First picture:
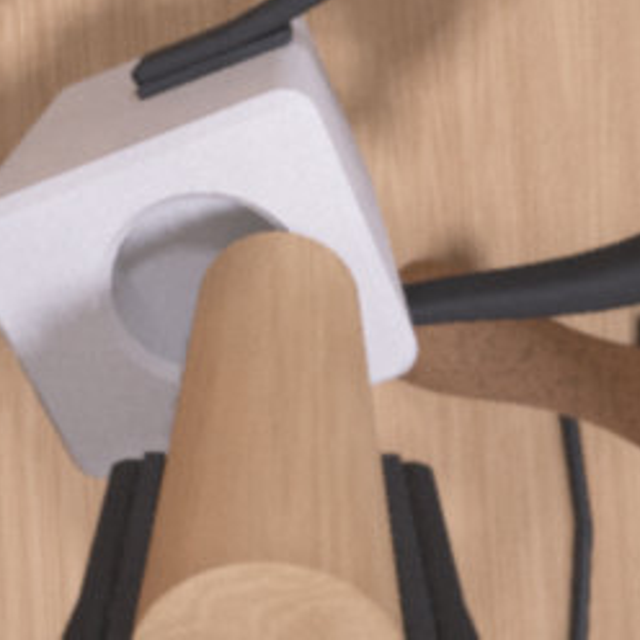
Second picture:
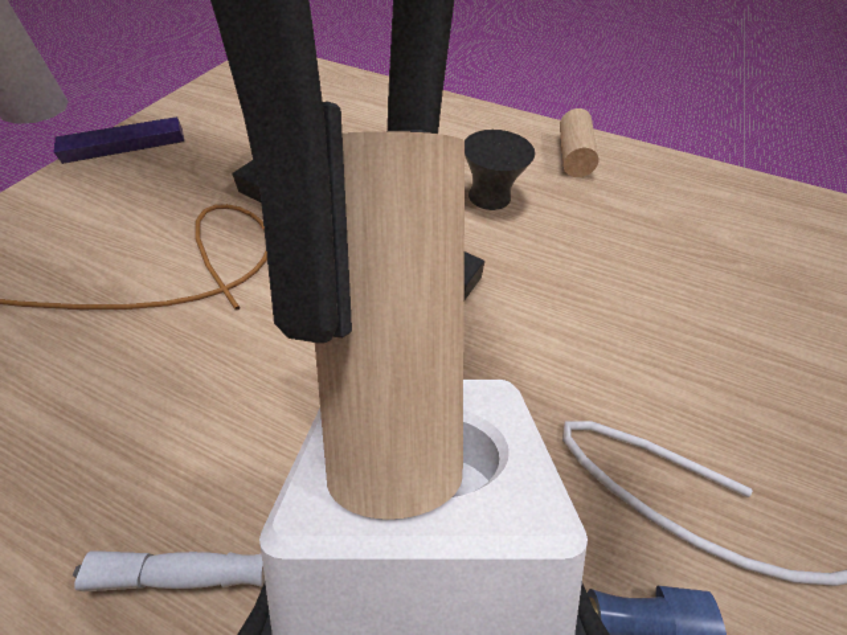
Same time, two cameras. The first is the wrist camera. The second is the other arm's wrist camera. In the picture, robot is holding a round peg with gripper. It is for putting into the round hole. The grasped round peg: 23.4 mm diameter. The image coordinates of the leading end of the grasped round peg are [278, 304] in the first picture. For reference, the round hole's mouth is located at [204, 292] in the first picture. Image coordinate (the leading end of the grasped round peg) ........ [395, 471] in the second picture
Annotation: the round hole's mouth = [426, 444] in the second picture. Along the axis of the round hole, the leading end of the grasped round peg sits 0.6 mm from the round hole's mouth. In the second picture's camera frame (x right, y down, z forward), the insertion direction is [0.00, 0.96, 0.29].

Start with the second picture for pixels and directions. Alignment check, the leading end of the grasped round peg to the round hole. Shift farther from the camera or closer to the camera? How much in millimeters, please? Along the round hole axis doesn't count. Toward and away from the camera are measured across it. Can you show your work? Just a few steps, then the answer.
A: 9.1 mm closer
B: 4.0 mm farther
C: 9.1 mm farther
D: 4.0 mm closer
The second picture: tip at [395, 471], round hole at [426, 444]
The first picture: tip at [278, 304], round hole at [204, 292]
Let g be the gap along the axis, d the offset away from the second picture's camera, and s the offset to the right in the second picture
s ≈ -5.8 mm
In the second picture it looks -4.6 mm out along the axis: 0.84 g + 0.54 d + 0.02 s = -4.6
In the first picture it looks 10.8 mm across the axis (right is positive): -0.84 d - 0.55 s = 10.8
Solving: g = 0.5 mm, d = -9.1 mm
Final answer: C
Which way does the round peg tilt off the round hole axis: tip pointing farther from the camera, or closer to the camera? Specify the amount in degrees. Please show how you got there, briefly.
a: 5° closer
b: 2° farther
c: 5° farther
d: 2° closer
If it were straight, the round peg would be seen about 54° from end-on
It's seen about 56° from end-on
Its rear end leans 56 - 54 = 2° farther from the camera, so its tip points closer to the camera
Final answer: d
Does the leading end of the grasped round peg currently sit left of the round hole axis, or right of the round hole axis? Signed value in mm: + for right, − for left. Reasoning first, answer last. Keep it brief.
Tip at [395, 471], round hole at [426, 444]
Gap along the axis ≈ 0.6 mm
Pushed straight in, it lands at [395, 474]
Its miss has a component of 31.7 px left
Scale that way ≈ 5.44 px/mm
Offset = 31.7 / 5.44 = 5.8 mm
Final answer: -5.8
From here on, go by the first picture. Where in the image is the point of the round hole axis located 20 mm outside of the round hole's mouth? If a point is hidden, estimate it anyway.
[191, 381]
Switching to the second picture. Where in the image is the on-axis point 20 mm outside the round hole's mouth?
[427, 347]
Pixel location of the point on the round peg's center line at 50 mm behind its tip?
[383, 166]
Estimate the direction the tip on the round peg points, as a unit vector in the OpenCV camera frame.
[0.02, 0.97, 0.26]
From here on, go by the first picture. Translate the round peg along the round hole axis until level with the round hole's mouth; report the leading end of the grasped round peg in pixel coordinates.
[278, 302]
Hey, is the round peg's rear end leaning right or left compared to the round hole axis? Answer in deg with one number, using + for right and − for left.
-1
